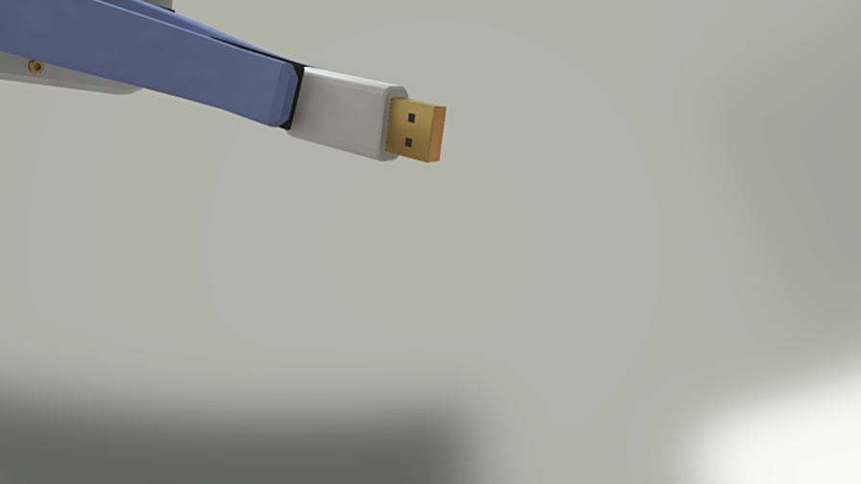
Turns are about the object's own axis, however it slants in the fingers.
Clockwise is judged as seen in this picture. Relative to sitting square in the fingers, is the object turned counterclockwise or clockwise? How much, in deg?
Counterclockwise, 7 deg
